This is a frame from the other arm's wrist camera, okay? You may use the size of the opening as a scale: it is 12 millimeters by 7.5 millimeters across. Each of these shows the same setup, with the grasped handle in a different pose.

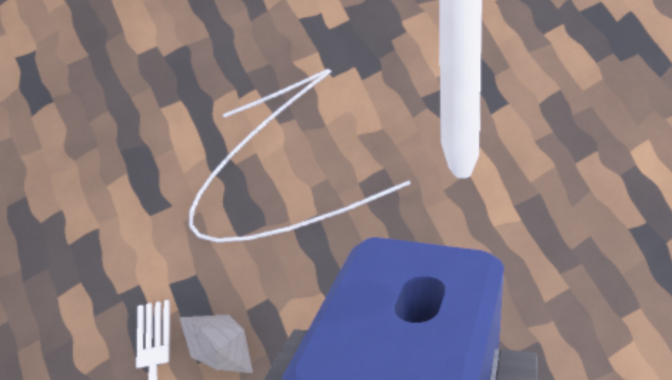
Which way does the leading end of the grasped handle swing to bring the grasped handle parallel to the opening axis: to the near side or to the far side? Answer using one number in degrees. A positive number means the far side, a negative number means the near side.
2
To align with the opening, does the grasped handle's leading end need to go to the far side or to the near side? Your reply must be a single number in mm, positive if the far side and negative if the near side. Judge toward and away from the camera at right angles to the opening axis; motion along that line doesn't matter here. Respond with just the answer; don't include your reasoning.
-5
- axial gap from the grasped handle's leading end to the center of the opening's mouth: 22 mm

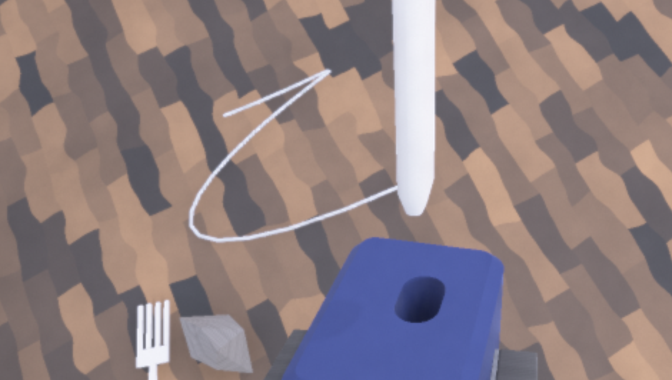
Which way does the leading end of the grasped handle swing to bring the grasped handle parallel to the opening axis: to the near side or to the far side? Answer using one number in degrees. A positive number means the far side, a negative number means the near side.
0
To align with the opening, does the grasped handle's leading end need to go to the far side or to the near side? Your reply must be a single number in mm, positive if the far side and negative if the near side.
0
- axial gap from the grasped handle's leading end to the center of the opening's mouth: 19 mm

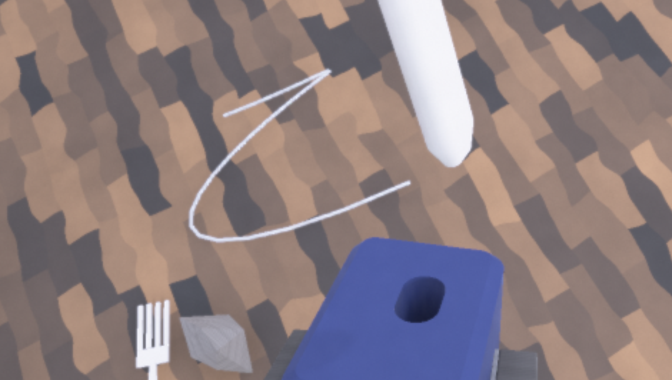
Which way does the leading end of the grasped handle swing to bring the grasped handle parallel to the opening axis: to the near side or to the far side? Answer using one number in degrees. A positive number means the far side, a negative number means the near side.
-8
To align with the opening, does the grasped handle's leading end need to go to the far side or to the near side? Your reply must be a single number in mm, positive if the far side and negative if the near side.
4
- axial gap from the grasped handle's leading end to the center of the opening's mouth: 30 mm

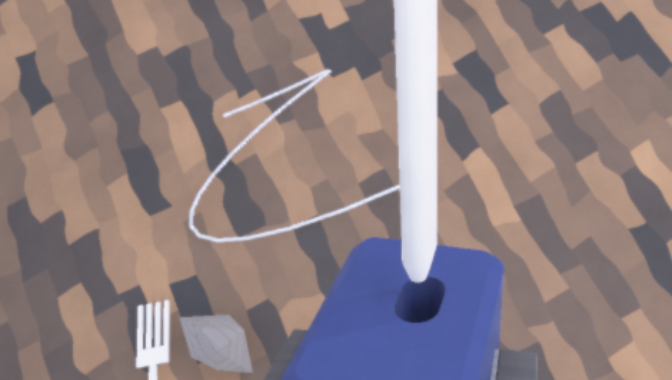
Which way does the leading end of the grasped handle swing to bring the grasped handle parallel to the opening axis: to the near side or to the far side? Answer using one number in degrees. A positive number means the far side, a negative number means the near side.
0
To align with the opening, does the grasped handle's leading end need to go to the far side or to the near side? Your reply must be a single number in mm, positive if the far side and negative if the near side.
0
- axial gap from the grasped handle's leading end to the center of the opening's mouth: 6 mm

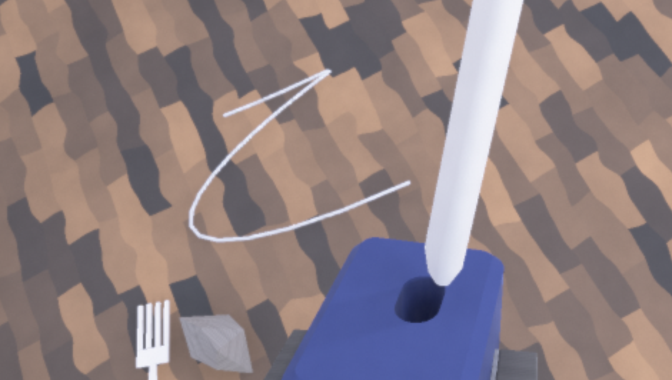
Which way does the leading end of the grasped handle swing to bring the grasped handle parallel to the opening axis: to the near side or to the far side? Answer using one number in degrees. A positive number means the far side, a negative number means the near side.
3
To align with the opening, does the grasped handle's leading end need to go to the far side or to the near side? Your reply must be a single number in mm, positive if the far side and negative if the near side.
0
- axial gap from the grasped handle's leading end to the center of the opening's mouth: 5 mm

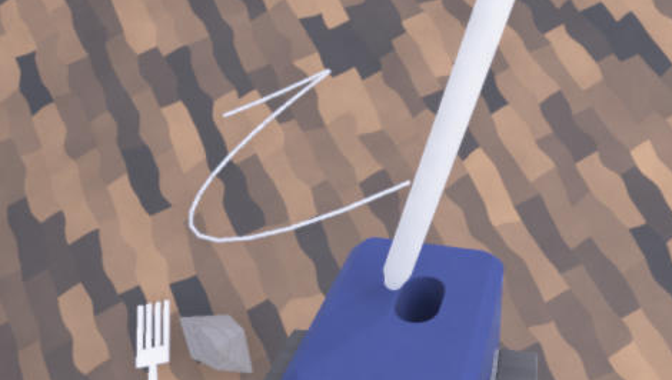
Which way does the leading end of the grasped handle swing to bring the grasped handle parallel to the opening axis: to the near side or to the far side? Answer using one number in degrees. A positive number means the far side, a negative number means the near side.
-6
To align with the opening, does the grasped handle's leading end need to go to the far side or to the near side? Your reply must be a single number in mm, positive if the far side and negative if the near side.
-1
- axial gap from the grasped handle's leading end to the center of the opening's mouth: 3 mm

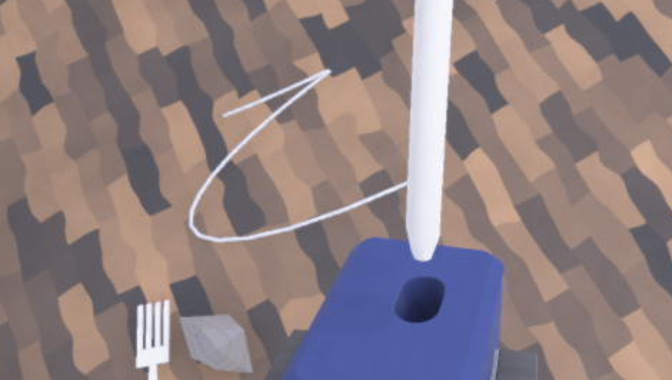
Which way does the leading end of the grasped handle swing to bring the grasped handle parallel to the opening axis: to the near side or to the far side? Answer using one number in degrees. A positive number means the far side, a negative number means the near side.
13
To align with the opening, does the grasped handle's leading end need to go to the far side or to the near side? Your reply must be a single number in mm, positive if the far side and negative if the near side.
2
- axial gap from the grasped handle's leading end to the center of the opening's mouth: 11 mm

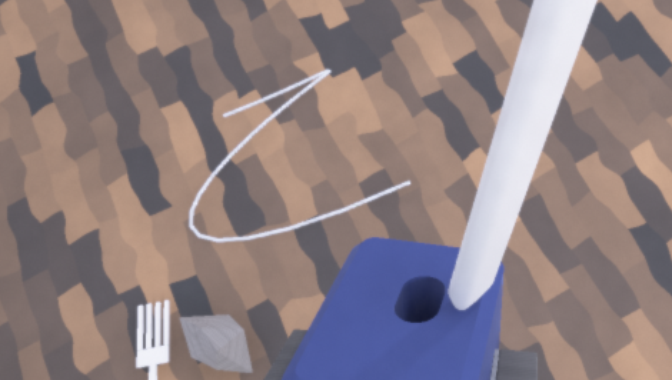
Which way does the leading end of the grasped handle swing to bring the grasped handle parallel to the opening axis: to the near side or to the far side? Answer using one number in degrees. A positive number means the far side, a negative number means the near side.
-15
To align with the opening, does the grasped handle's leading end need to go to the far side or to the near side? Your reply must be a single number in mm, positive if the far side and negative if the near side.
1
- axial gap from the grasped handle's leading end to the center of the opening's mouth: 1 mm
